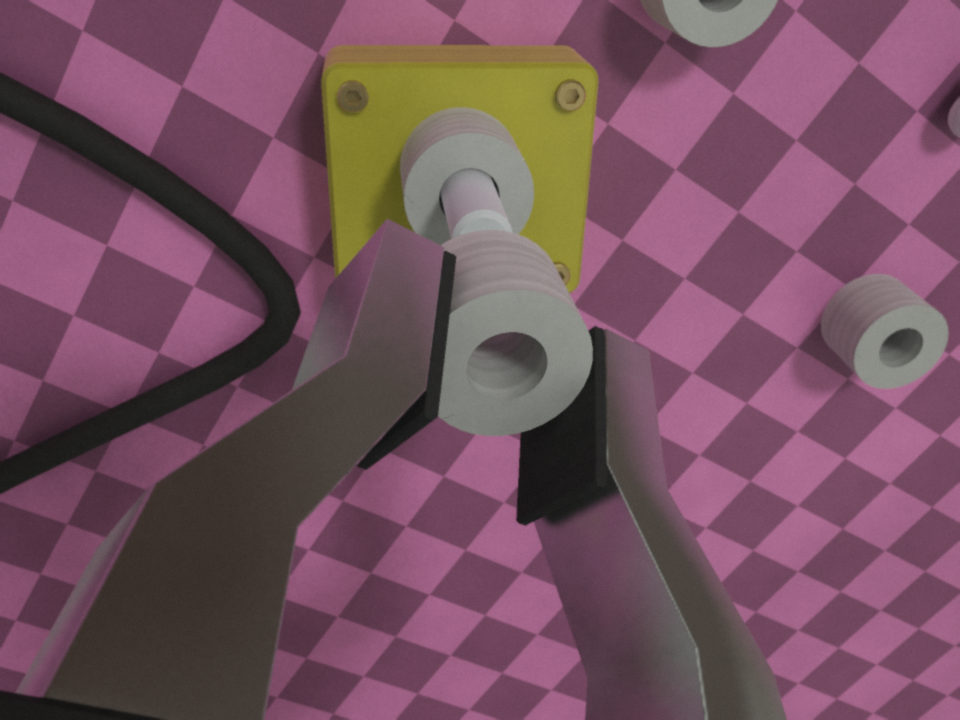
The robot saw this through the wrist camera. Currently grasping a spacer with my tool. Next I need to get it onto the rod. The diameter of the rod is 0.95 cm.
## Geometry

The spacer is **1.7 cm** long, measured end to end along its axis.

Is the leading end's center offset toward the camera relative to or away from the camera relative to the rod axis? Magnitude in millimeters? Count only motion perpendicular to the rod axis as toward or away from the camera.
Away, 4 mm

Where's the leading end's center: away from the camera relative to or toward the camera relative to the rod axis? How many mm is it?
Away, 4 mm

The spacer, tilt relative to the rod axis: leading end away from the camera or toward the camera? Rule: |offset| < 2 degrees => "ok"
Toward

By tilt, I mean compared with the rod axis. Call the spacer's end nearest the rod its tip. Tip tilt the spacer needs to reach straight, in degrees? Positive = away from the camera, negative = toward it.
+4°

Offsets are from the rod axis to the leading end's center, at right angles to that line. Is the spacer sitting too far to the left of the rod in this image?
Yes

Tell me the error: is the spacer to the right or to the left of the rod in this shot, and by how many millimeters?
To the left, 3 millimeters

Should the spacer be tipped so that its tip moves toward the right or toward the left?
Its tip should move toward the right.

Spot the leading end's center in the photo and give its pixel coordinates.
(483, 300)

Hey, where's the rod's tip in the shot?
(483, 241)

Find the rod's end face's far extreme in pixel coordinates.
(489, 262)

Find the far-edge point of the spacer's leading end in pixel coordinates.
(501, 360)

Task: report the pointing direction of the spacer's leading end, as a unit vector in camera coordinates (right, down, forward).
[-0.17, -0.56, 0.81]

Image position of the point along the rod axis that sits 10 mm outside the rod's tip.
(492, 268)

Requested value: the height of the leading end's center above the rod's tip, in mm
12 mm

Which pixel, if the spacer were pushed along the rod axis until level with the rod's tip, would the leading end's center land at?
(474, 266)

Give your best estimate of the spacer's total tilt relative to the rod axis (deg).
5 degrees
